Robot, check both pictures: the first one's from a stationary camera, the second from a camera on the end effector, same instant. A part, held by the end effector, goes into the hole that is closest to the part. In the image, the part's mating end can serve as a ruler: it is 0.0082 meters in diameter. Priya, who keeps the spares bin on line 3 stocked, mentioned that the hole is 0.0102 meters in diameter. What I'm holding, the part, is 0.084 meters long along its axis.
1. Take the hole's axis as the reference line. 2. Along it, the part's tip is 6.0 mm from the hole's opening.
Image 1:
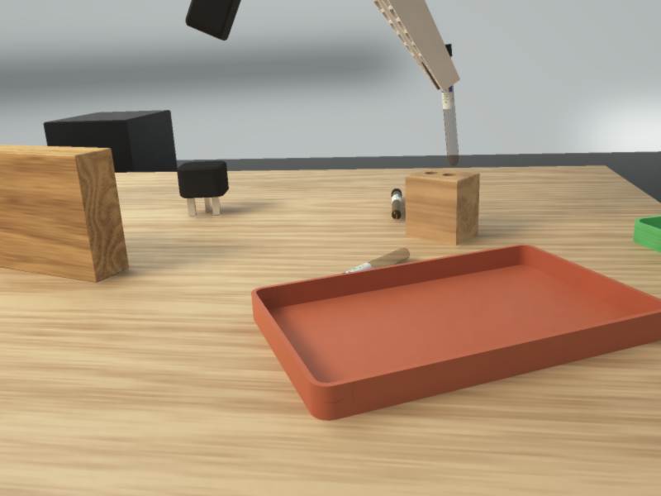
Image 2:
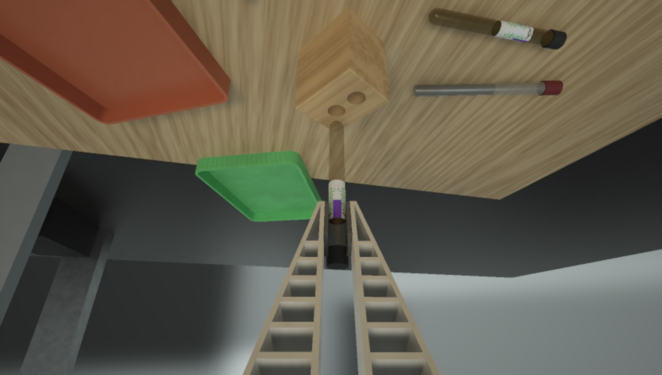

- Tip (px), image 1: [453, 166]
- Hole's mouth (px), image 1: [449, 174]
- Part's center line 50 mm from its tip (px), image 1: [448, 95]
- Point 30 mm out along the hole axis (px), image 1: [450, 132]
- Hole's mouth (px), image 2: [336, 110]
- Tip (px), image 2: [336, 122]
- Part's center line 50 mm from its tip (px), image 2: [337, 198]
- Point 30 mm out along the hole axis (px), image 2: [336, 155]
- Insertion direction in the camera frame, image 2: [0.00, -0.91, 0.42]
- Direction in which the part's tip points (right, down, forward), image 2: [0.00, -0.86, 0.51]
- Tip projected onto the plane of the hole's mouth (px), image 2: [336, 114]
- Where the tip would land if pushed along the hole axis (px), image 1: [453, 174]

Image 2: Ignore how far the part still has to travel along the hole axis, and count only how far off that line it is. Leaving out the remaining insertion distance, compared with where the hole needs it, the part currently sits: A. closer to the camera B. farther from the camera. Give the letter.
B

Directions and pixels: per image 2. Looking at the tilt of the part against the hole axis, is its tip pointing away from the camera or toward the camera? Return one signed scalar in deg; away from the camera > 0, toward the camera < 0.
6

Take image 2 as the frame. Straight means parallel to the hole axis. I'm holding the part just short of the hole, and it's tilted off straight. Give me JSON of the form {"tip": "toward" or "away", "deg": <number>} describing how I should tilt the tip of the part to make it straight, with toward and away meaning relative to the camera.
{"tip": "toward", "deg": 6}

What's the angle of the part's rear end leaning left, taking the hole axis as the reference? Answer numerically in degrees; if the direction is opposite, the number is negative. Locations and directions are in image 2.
0
